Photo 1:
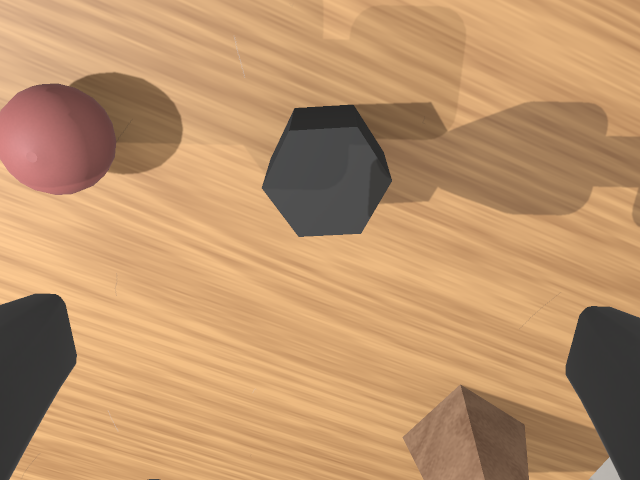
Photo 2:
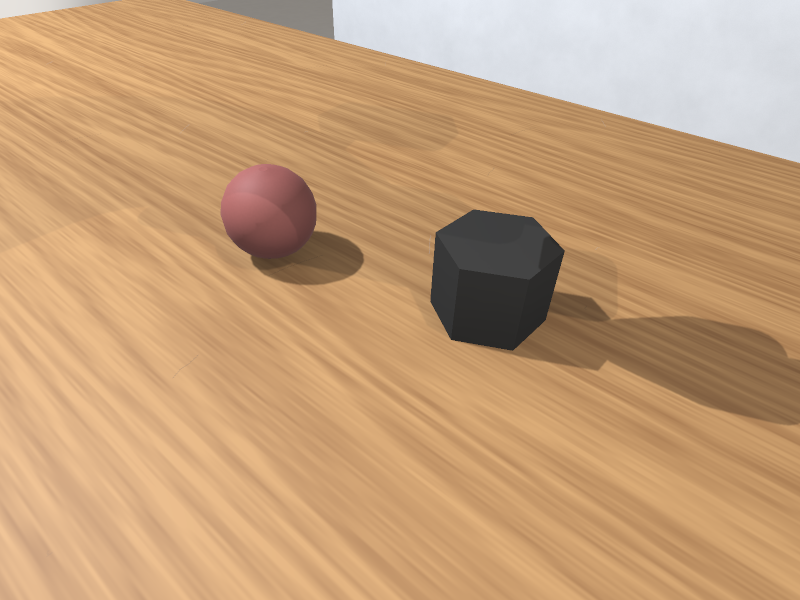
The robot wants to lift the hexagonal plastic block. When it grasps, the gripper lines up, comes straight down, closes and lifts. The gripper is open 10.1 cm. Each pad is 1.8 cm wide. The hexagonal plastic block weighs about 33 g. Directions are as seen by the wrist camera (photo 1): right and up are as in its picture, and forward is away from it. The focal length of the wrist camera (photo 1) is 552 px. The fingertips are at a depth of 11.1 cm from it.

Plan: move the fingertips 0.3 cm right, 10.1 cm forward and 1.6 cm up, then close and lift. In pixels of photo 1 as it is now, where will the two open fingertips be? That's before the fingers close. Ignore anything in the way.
(196, 246) and (459, 252)

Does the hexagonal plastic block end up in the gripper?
No

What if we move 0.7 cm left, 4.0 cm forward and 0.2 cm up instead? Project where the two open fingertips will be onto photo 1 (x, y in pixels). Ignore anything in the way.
(111, 299) and (480, 307)

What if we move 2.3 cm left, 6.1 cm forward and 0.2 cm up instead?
(85, 290) and (408, 297)

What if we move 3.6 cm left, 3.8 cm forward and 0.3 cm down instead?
(2, 319) and (374, 327)
